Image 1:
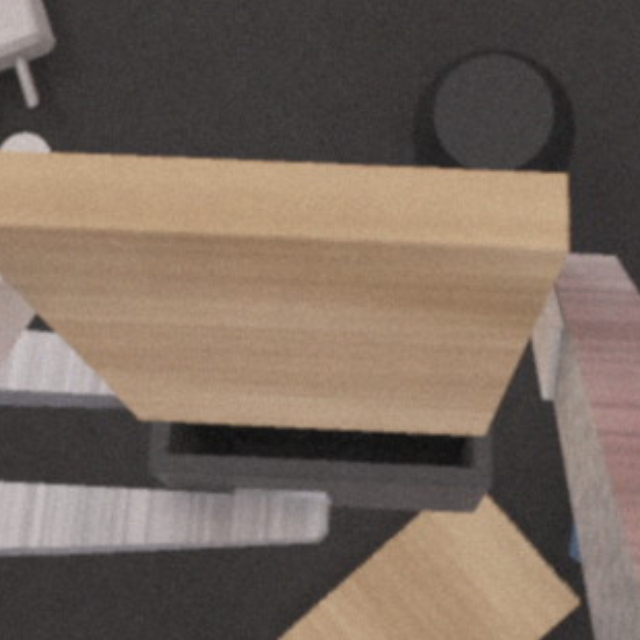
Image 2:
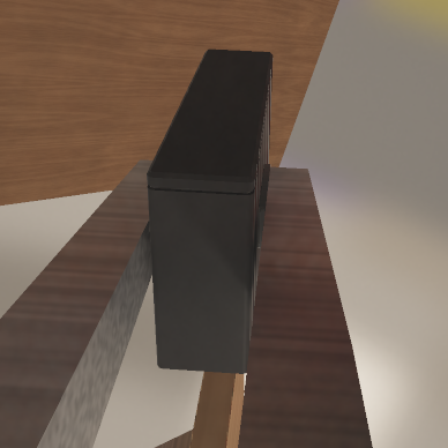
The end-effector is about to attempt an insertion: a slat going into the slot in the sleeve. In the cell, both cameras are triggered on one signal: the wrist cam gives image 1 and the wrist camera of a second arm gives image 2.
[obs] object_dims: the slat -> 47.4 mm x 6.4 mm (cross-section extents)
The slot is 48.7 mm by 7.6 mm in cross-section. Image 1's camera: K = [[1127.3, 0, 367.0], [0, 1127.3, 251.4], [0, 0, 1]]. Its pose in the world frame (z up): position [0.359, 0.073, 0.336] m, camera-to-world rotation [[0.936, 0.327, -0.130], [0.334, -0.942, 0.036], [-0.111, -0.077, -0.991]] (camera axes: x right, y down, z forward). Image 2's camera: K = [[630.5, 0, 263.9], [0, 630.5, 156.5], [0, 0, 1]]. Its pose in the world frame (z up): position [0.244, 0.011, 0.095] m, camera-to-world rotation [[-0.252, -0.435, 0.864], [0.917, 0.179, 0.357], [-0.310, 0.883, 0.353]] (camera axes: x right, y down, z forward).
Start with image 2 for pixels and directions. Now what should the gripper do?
It's lined up and straight, so guide it straight in.

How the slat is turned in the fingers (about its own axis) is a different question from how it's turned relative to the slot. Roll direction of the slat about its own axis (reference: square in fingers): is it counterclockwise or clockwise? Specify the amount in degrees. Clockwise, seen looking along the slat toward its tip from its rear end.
0.0 degrees
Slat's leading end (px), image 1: (312, 404)
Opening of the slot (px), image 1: (321, 436)
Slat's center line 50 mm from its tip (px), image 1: (284, 292)
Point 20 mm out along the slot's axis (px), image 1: (314, 409)
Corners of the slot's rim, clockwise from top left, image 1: (172, 405), (474, 419), (473, 467), (167, 453)
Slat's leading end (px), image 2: (221, 364)
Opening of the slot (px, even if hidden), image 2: (223, 263)
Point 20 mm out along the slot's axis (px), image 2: (223, 345)
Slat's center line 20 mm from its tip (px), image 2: (220, 433)
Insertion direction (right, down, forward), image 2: [0.03, -0.90, -0.44]
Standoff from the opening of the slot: 25.0 mm
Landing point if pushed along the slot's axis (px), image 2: (221, 263)
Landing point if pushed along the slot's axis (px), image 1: (321, 438)

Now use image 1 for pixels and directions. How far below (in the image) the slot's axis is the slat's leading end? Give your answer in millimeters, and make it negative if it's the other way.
+0.4
